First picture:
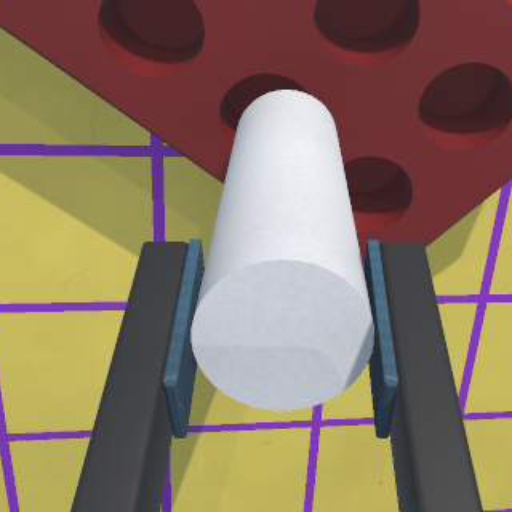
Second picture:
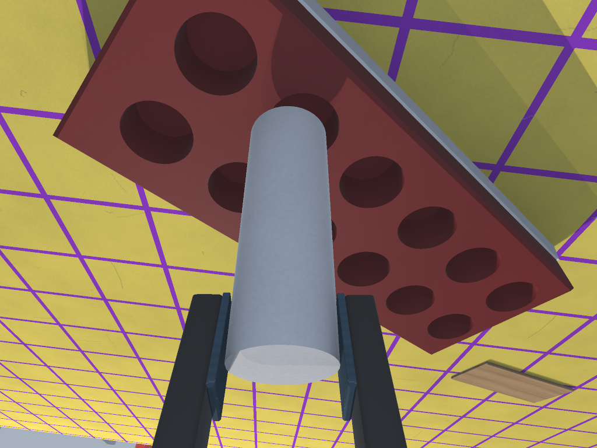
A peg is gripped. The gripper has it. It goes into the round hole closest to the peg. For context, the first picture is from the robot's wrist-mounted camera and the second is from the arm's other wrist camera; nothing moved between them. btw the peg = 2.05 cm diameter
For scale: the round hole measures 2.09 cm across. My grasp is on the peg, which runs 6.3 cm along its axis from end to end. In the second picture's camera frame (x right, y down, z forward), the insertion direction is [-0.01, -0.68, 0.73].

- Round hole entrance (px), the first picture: x=267, y=118
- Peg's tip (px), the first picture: x=286, y=137
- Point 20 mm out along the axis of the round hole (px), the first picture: x=263, y=168
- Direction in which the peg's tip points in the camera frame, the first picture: [-0.02, -0.35, 0.94]
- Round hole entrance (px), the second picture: x=303, y=127
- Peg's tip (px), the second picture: x=288, y=137
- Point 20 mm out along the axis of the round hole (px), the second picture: x=304, y=167
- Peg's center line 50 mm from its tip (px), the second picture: x=284, y=302
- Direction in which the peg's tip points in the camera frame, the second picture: [0.00, -0.78, 0.62]
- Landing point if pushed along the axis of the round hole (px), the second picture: x=288, y=125
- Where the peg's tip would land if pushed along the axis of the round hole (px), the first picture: x=287, y=121
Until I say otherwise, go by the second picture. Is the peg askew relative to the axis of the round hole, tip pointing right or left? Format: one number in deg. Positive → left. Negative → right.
0
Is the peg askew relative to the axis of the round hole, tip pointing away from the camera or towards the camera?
Towards
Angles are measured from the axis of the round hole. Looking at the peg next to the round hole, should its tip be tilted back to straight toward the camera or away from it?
Its tip should be tilted back away from the camera.
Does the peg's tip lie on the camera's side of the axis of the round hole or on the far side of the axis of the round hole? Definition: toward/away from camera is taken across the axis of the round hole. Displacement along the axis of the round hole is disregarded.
Camera's side
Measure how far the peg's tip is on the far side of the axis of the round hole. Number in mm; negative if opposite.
-0.8
